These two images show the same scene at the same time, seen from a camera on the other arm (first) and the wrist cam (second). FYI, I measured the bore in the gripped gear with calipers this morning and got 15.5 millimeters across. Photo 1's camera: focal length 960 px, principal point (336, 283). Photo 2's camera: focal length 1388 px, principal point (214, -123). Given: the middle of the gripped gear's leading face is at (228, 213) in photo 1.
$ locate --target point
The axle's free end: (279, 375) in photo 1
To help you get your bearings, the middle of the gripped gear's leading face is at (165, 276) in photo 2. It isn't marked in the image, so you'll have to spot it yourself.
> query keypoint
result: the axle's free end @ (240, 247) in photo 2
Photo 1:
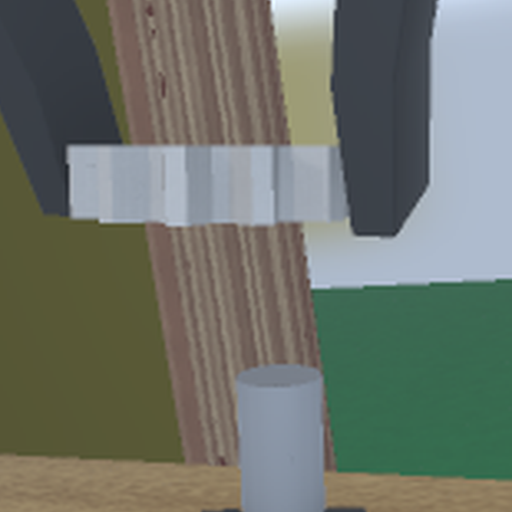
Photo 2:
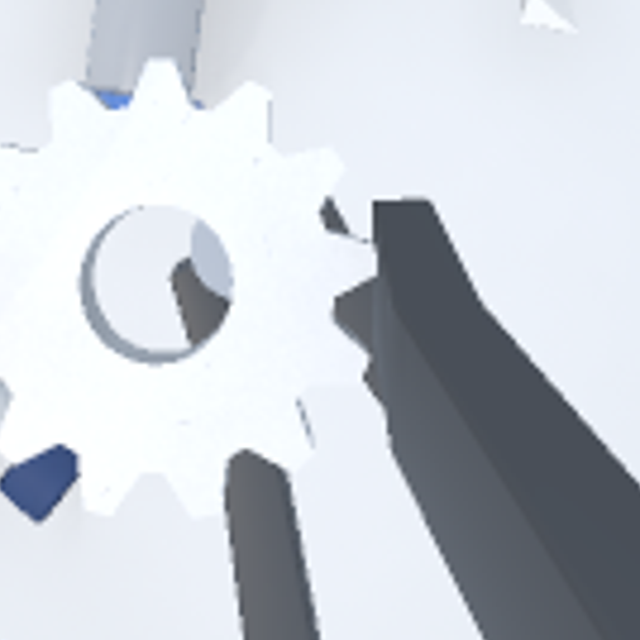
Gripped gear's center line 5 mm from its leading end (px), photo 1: (227, 179)
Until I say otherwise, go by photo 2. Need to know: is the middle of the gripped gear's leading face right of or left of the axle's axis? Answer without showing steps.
Left
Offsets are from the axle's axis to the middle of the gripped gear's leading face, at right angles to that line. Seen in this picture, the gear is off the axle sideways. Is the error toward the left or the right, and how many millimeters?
Toward the left, 7.0 mm
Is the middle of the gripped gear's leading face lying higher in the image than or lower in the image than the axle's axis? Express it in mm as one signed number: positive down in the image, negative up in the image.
0.8
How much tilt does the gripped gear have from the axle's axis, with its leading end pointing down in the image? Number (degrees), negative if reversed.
2
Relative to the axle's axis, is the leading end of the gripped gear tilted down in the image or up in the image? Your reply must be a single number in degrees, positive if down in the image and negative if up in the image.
2
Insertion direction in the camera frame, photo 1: [0.02, 0.98, 0.18]
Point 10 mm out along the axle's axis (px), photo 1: (276, 310)
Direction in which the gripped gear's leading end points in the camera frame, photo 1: [0.00, 0.99, 0.14]
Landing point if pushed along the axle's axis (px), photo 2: (184, 253)
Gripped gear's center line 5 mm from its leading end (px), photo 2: (160, 280)
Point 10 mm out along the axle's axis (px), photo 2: (236, 255)
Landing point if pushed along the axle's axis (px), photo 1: (235, 372)
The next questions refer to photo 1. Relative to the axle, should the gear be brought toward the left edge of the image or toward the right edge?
It should be brought toward the right edge.
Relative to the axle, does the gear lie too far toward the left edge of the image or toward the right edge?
It lies too far toward the left edge.
